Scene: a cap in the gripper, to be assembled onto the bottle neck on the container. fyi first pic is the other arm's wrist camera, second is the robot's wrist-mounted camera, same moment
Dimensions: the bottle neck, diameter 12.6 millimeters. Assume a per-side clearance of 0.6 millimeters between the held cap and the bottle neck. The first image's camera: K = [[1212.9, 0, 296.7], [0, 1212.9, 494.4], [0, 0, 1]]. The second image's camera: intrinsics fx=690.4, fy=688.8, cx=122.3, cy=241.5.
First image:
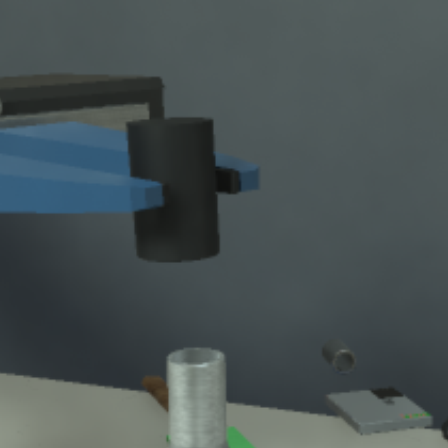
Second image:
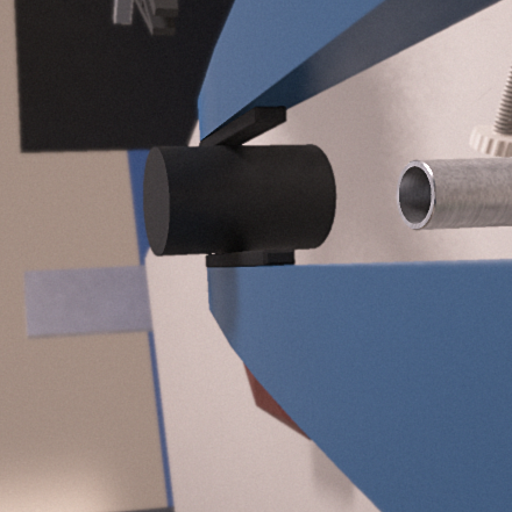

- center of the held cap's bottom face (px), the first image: [178, 254]
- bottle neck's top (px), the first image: [196, 356]
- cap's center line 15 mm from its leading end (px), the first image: [173, 181]
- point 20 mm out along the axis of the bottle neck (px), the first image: [193, 264]
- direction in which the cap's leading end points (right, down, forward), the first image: [0.03, 0.93, 0.37]
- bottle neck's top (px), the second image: [414, 195]
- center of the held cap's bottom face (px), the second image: [311, 196]
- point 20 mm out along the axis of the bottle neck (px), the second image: [308, 199]
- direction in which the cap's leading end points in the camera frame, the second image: [0.98, -0.04, 0.19]
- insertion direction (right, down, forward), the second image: [0.99, -0.04, 0.14]
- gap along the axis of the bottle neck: 21 mm
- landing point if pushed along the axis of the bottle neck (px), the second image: [429, 192]
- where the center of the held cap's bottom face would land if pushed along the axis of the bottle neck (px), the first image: [181, 352]

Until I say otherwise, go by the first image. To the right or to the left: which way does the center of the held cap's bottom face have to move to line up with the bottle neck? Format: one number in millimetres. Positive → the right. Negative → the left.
3

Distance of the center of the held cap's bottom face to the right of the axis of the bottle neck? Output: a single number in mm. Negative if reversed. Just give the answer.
-3

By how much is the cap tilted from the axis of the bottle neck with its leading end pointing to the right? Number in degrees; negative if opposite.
2

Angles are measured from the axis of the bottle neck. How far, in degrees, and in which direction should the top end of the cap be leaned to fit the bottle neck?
2° to the right

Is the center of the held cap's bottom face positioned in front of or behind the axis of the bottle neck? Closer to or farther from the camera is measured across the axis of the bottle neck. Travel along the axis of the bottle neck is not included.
behind

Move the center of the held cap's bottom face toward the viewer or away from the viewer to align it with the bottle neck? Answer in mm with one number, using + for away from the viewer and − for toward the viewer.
-3

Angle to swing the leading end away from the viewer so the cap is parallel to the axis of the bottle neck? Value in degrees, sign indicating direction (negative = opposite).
2
